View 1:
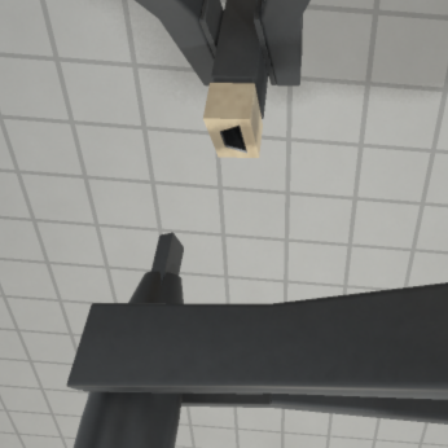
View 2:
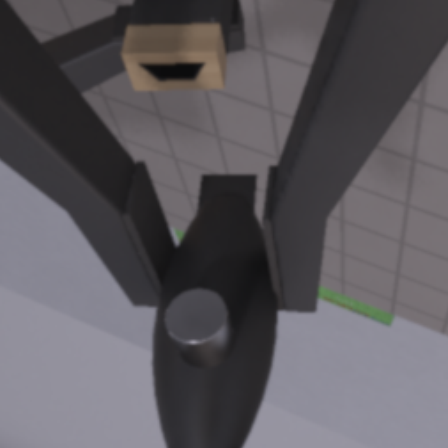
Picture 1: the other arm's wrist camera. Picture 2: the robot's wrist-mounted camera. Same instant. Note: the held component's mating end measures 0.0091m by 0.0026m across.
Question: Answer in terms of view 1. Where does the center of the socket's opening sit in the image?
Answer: (233, 139)
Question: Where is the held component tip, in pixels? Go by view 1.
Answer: (171, 239)
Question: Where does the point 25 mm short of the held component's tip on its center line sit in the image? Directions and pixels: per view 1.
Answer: (131, 425)
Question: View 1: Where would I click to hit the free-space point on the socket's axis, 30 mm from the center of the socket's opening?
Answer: (203, 338)
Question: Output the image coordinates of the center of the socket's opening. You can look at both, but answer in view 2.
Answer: (174, 72)
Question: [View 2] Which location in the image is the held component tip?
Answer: (230, 178)
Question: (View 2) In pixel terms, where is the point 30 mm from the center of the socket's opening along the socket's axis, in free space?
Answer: (150, 219)
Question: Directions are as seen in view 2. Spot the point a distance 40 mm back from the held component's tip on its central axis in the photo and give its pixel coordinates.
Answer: (208, 412)
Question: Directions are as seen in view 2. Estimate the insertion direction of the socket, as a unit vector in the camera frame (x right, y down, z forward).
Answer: [-0.03, -0.85, 0.52]
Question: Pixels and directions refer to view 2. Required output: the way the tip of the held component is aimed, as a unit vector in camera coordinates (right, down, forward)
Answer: [-0.02, -0.86, 0.52]
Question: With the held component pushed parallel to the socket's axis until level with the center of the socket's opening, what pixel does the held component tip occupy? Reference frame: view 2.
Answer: (236, 114)
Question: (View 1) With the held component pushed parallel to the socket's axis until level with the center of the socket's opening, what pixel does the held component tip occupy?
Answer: (187, 159)
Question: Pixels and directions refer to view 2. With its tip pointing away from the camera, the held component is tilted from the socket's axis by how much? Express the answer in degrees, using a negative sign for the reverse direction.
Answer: -1
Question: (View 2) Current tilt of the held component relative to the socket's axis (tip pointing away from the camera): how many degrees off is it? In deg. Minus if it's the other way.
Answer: -1
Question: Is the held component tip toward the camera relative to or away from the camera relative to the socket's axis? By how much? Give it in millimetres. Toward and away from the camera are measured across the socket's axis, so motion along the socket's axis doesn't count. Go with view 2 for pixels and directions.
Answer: Away, 7.0 mm
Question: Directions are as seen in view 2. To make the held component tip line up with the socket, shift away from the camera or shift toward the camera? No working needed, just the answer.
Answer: Toward
